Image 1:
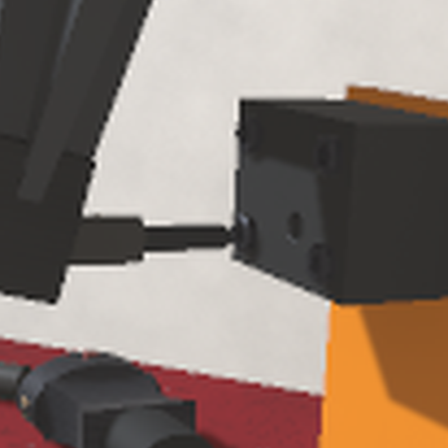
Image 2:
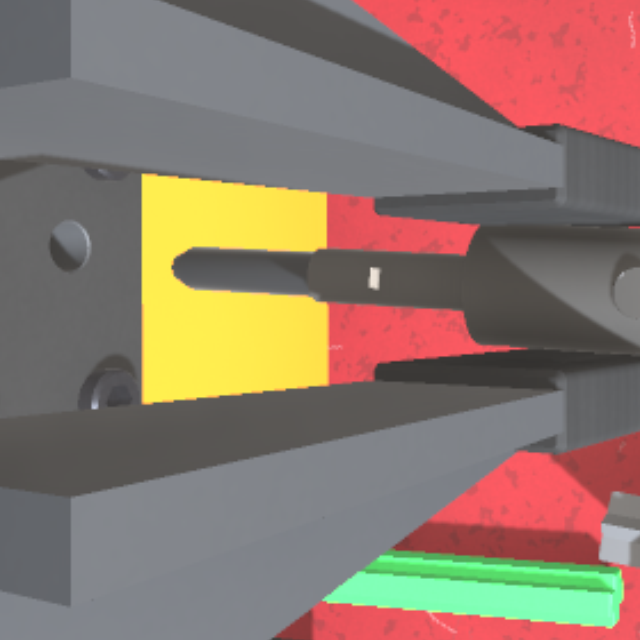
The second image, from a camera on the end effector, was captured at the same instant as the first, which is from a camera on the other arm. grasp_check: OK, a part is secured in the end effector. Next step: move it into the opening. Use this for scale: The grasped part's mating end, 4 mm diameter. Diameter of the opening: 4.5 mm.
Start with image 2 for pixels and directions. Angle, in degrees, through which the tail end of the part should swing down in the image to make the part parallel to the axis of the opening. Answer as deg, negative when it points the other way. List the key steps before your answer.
Tip at [180, 267]
30 mm back along its center line: [486, 283]
If it were straight, that would be at [486, 265]
The difference has a component of 18.7 px down in the image
At about 11.59 px/mm, that's 18.7 / 11.59 = 1.6 mm
Its tail end leans asin(1.6 / 30) = 3° that way, so its tip points up in the image
Final answer: -3
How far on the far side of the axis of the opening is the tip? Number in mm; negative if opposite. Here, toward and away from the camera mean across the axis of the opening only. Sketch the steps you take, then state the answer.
Image 2: tip at [180, 267], opening at [70, 246]
Image 1: tip at [230, 236], opening at [295, 226]
Let g be the gap along the axis, d the offset away from image 2's camera, and s the offset downward in image 2
s ≈ 2.0 mm
In image 2 it looks 8.7 mm out along the axis: 0.74 g + 0.67 d - 0.01 s = 8.7
In image 1 it looks 1.1 mm across the axis (down is positive): 0.99 d - 0.17 s = 1.1
Solving: g = 10.5 mm, d = 1.5 mm
Final answer: 1.5
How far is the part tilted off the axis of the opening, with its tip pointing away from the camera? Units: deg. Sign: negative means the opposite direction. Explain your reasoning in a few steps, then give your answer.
If it were straight, the part would be seen about 53° from end-on
It's seen about 53° from end-on
Its tail end leans 53 - 53 = 0°
Final answer: 0
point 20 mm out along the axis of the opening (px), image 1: [181, 231]
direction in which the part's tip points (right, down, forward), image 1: [0.87, -0.07, 0.49]
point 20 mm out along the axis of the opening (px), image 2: [262, 244]
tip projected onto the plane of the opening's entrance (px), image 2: [83, 268]
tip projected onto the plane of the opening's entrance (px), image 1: [288, 234]
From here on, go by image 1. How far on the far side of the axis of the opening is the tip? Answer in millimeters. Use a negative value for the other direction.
2.2
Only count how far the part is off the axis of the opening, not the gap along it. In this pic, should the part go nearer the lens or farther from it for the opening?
Nearer
